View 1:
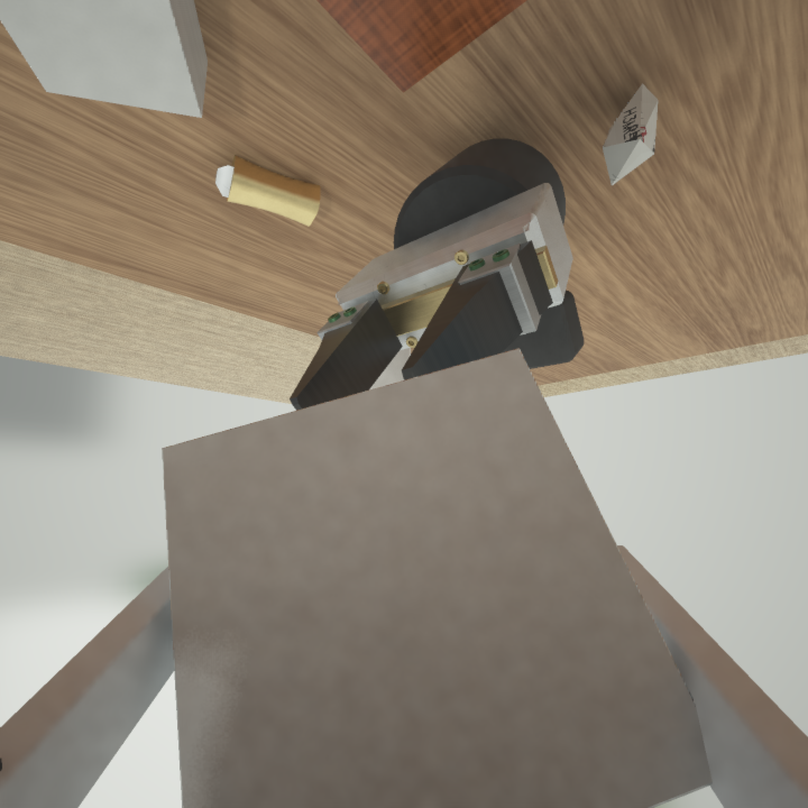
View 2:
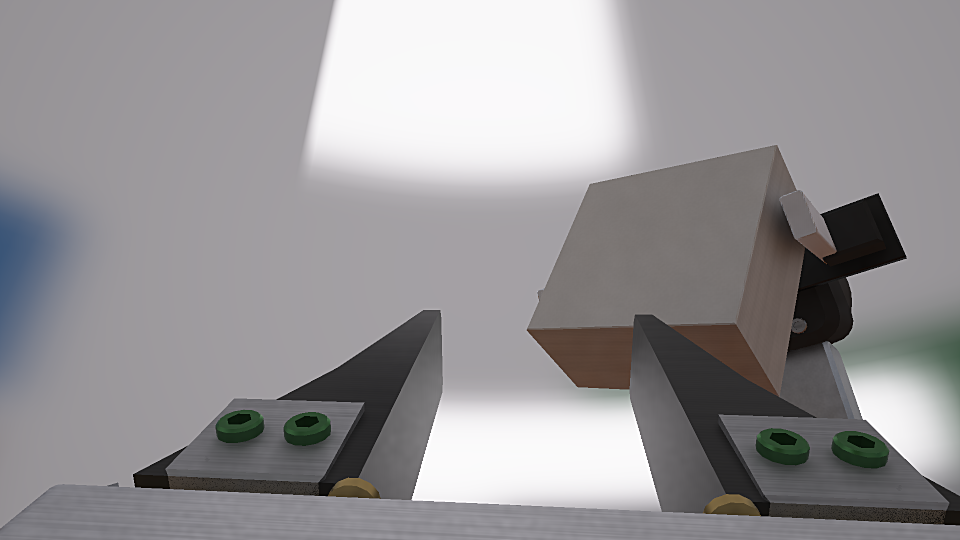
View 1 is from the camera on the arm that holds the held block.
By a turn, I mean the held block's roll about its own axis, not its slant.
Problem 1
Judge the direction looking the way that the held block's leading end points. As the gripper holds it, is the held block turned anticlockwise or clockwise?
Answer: Anticlockwise
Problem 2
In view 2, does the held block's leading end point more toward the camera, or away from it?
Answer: Toward
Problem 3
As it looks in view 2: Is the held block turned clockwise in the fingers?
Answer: Yes
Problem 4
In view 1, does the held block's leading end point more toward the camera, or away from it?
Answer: Away
